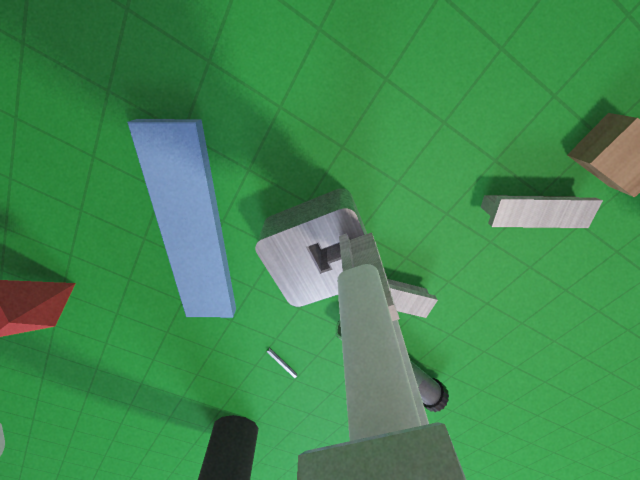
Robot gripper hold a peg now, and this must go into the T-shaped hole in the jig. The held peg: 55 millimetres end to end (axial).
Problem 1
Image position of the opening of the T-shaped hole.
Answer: (329, 254)
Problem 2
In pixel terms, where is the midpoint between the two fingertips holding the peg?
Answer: (368, 300)
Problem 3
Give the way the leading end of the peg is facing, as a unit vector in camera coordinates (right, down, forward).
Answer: [0.00, -0.51, 0.86]
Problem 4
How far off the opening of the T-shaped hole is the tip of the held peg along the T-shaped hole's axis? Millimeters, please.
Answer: 1.0 mm
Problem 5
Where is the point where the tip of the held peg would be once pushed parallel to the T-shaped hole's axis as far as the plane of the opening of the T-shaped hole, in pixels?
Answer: (358, 242)
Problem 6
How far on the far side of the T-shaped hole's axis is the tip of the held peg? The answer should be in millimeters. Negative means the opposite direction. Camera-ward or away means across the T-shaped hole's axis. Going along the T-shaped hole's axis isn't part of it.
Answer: -5.6
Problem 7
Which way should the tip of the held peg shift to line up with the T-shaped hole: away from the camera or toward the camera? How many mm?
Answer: away, 5.6 mm
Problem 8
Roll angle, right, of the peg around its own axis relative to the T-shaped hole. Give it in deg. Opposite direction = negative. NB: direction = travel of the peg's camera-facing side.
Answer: 0.3
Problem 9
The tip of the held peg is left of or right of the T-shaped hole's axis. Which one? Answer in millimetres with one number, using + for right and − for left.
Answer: 16.6
